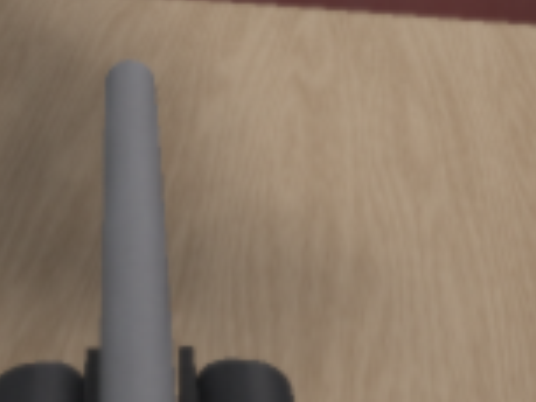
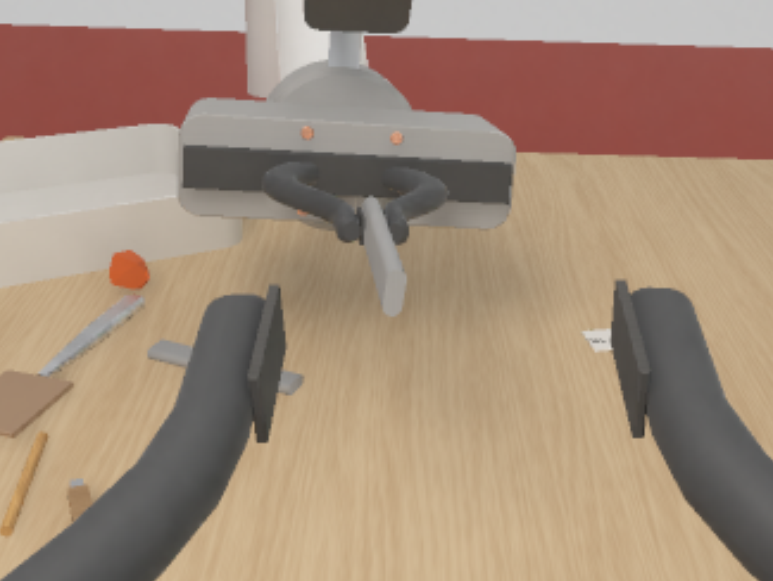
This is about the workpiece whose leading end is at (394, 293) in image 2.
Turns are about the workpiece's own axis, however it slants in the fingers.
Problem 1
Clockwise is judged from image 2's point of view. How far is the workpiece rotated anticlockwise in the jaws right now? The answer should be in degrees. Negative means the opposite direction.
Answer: -4
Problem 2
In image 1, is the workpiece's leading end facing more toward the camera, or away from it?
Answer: Away
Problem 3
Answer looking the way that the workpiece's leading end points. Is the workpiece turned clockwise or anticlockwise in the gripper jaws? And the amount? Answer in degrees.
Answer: 4° anticlockwise
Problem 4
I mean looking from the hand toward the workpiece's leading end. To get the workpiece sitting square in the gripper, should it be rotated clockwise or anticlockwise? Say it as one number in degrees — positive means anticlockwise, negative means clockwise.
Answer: -4
